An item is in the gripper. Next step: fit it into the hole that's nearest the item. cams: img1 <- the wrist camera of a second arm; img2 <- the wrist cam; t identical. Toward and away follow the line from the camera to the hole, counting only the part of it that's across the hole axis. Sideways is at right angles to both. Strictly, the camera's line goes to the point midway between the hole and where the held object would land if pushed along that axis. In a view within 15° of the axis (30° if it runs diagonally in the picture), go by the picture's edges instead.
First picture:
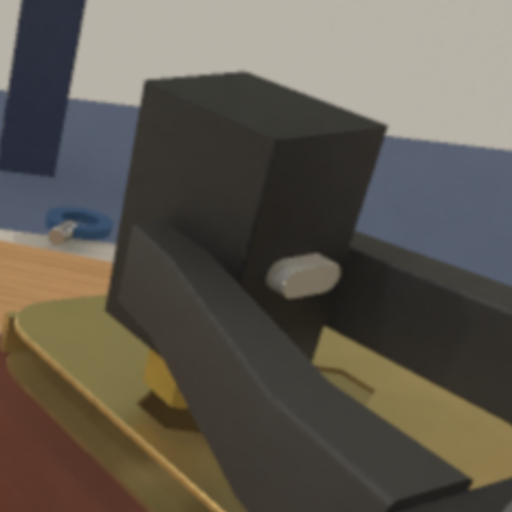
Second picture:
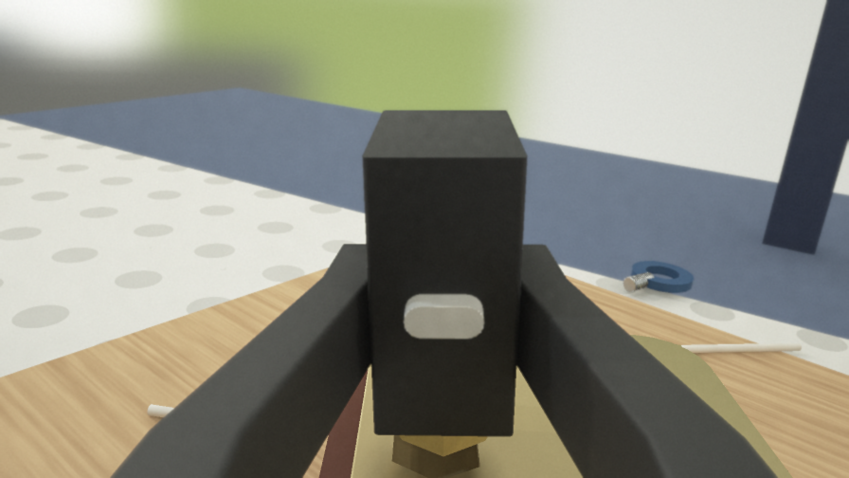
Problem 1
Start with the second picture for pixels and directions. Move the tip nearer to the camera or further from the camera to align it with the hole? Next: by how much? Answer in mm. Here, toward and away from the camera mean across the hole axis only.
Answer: Nearer, 1 mm

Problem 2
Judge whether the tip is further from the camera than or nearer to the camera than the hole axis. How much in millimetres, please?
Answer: Further, 1 mm

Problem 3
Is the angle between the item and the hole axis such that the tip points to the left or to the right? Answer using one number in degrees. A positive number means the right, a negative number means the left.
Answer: +4

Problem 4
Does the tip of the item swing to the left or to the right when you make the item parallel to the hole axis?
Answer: Left

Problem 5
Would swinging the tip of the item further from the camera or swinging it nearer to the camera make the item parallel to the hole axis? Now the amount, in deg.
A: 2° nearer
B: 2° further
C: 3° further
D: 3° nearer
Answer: A
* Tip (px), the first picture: (189, 387)
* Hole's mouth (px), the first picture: (183, 409)
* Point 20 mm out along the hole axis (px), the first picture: (203, 341)
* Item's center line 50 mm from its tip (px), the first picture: (234, 203)
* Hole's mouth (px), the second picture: (435, 447)
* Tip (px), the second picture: (443, 425)
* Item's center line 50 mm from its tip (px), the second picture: (444, 235)
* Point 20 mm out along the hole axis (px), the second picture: (442, 377)
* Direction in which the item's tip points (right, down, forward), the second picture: [0.01, 0.93, 0.37]
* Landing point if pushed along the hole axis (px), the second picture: (441, 444)
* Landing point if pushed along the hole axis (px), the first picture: (184, 406)
